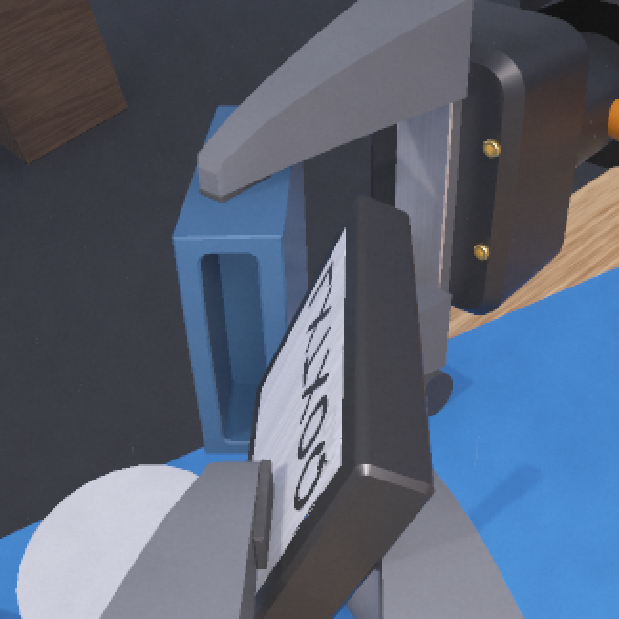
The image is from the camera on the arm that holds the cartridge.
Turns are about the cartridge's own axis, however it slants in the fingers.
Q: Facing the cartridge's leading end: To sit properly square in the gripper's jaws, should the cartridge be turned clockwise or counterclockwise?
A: clockwise

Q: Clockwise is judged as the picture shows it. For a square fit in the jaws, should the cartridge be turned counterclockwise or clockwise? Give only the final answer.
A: counterclockwise

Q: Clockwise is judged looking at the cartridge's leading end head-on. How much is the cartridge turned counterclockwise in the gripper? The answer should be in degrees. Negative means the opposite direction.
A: 25
